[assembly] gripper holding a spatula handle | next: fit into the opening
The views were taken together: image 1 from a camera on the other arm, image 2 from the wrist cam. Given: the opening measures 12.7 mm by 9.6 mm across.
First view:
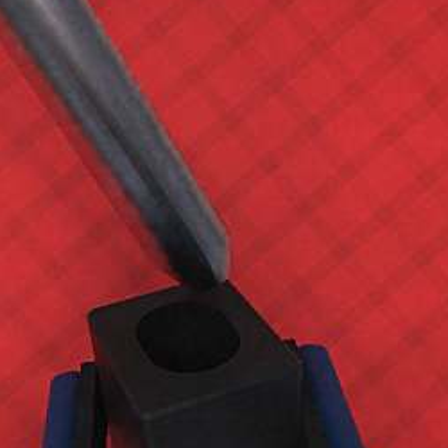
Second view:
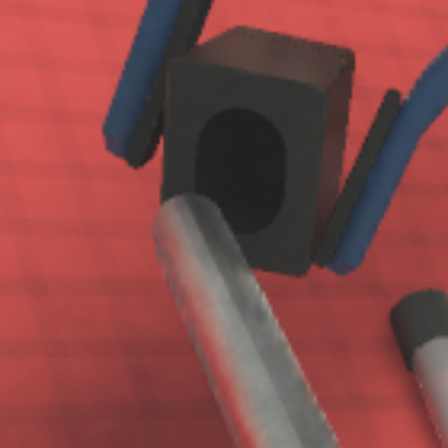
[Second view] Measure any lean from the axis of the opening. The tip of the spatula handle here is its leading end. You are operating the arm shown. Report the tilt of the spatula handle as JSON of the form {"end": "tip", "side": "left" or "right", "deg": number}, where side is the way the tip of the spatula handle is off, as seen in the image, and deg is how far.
{"end": "tip", "side": "left", "deg": 19}
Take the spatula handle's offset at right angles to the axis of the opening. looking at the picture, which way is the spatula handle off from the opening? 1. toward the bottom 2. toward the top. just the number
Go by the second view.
1
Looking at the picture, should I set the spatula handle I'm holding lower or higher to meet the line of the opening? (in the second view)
higher
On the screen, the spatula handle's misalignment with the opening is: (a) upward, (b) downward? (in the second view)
(b) downward
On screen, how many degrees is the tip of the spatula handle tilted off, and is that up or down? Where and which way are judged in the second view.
17°, up
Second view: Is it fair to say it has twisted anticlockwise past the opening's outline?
Yes
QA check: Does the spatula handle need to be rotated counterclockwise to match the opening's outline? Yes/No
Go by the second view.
No
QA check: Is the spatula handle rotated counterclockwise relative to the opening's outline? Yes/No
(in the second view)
Yes
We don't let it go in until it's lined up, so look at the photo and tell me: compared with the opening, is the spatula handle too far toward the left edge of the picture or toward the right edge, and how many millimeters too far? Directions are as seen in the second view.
Toward the left edge, 6.3 mm
